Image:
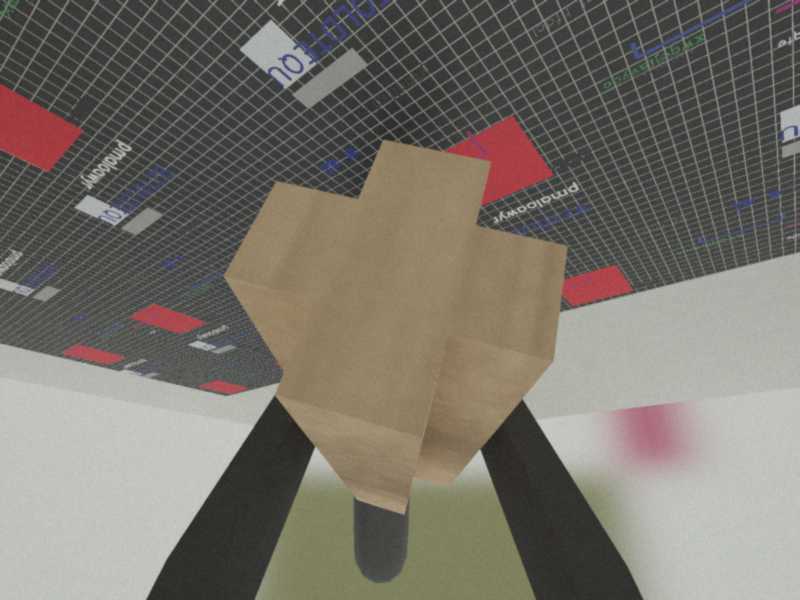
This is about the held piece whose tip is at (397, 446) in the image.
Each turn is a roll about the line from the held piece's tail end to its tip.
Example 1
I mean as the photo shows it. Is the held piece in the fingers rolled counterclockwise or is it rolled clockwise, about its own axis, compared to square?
clockwise
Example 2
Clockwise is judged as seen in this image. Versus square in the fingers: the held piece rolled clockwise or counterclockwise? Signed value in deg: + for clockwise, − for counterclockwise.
15
